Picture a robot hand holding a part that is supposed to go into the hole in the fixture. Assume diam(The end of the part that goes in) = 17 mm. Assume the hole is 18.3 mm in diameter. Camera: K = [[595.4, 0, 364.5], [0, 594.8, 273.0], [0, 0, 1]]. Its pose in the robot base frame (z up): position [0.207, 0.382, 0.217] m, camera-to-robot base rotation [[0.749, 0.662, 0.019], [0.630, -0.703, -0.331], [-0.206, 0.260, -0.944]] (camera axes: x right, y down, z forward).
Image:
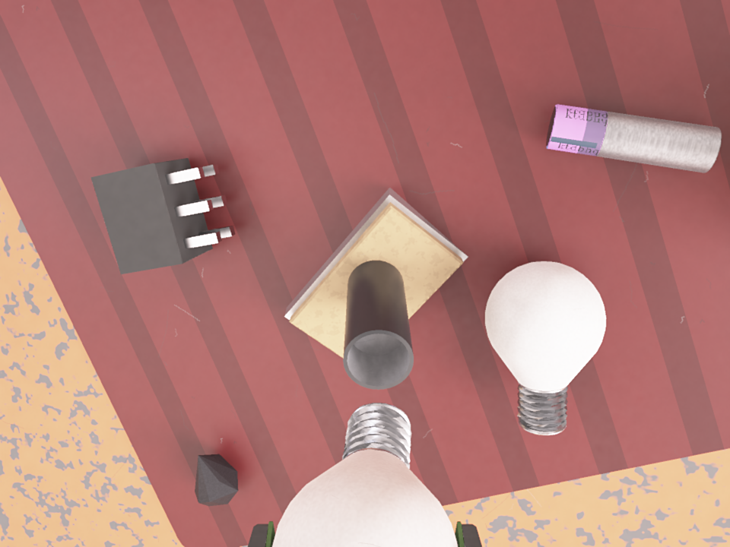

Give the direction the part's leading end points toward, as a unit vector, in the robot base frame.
[-0.24, 0.13, -0.96]
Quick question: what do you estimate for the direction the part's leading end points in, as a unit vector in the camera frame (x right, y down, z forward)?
[0.10, -0.50, 0.86]
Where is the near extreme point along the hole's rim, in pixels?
(377, 333)
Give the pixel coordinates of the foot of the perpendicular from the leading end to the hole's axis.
(380, 406)
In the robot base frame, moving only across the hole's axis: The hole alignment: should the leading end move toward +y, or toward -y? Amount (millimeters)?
+y, 4.5 mm
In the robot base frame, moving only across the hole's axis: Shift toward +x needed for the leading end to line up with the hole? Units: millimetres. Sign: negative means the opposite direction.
-3.6
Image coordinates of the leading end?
(379, 424)
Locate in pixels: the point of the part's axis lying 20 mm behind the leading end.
(373, 485)
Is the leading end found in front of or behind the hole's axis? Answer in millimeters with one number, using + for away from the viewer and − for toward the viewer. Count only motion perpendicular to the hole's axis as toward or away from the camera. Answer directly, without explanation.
+5.8
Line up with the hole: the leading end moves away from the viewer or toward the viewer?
Toward
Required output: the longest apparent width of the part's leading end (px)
58 px
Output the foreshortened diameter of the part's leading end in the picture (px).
43 px
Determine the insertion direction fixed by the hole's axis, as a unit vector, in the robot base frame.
[-0.27, 0.00, -0.96]
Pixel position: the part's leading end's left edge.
(351, 423)
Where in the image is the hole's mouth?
(378, 360)
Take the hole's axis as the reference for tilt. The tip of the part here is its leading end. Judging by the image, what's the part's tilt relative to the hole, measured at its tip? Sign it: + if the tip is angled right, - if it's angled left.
6.0°
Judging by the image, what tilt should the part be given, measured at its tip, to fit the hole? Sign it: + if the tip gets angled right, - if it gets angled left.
-6.0°
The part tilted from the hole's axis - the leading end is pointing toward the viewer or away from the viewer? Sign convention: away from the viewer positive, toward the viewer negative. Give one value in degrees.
-4.5
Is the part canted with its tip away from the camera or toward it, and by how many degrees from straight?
Tip toward the camera, 4.5°
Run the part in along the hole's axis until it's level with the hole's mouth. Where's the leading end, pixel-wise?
(378, 377)
